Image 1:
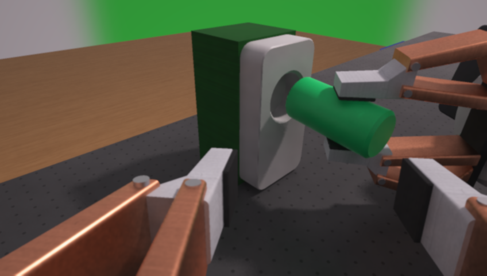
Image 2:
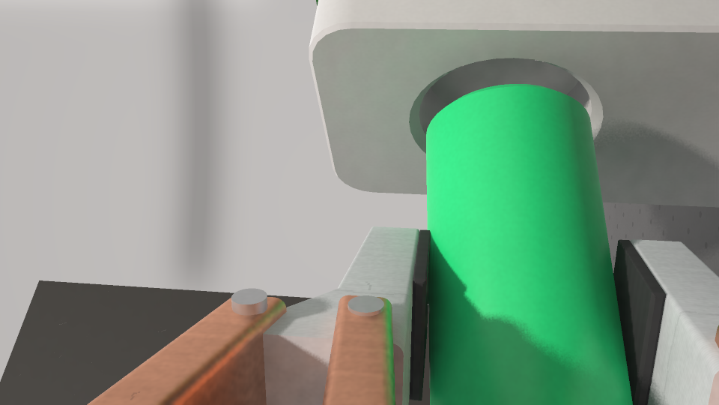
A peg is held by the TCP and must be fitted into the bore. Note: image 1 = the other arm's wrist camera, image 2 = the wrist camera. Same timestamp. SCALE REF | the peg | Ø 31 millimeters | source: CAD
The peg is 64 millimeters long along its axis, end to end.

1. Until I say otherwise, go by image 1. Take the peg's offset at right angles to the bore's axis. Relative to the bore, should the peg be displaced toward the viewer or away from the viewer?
Toward the viewer

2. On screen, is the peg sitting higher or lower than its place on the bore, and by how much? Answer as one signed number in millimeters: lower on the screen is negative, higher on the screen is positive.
+2.8 mm

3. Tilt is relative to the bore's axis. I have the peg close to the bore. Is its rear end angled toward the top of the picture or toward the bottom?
Bottom

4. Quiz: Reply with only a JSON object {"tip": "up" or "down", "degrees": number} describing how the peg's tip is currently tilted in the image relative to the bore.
{"tip": "up", "degrees": 6}

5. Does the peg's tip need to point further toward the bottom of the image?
Yes

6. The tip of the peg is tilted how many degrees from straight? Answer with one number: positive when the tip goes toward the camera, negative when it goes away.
-3°

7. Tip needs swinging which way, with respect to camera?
Toward the camera.

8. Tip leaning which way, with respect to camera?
Away from the camera.
